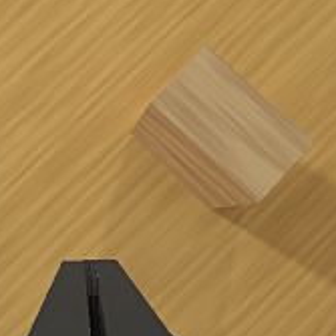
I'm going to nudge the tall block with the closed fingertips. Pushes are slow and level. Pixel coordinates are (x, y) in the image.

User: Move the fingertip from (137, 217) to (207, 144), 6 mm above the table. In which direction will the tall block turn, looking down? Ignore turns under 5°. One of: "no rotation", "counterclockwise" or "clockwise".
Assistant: counterclockwise
